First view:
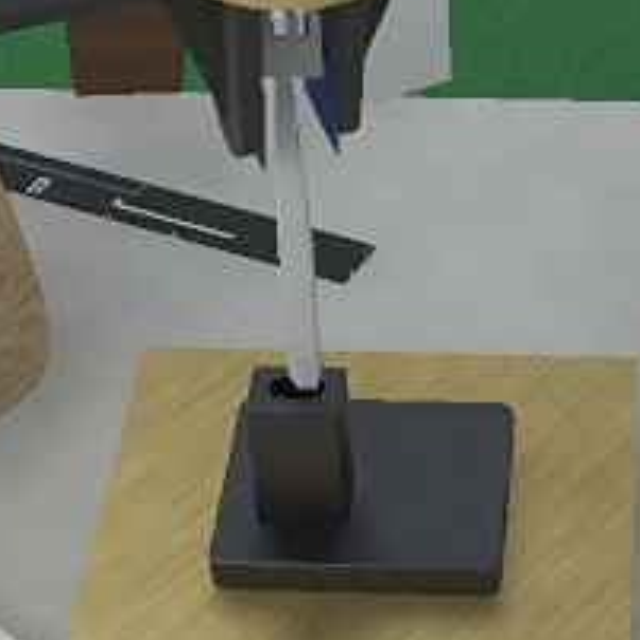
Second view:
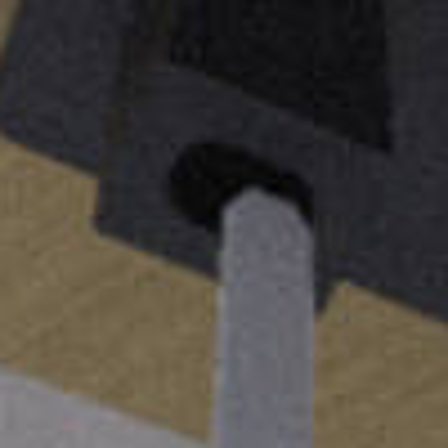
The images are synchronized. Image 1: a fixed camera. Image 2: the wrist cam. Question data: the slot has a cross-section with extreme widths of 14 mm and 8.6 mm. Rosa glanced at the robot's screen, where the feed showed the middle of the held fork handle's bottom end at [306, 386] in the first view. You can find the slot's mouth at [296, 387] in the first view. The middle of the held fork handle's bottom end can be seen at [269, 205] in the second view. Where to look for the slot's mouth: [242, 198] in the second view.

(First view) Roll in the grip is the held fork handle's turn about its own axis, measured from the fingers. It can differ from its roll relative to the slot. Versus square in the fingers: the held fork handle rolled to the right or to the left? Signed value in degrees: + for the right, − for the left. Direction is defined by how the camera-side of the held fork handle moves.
-25

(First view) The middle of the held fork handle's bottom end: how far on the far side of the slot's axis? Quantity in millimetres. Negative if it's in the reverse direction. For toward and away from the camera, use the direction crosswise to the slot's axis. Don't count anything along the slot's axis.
0

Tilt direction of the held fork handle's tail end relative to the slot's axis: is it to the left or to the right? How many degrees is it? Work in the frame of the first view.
0°
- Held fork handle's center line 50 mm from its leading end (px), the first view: [293, 219]
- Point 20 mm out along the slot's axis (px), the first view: [291, 323]
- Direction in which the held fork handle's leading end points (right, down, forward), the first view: [0.02, 0.78, 0.63]
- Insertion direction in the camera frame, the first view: [0.02, 0.77, 0.63]
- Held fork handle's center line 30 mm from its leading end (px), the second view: [264, 383]
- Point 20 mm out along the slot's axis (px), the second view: [236, 313]
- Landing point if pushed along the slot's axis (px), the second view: [269, 204]
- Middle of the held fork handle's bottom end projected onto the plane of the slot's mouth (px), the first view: [306, 386]

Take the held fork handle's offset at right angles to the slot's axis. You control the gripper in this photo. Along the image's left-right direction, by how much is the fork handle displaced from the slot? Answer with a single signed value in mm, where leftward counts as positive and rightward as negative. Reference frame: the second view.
-2 mm

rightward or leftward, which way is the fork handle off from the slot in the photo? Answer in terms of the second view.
rightward

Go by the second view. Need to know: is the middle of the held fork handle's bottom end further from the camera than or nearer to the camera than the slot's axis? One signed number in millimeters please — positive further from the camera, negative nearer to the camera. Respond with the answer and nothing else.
0
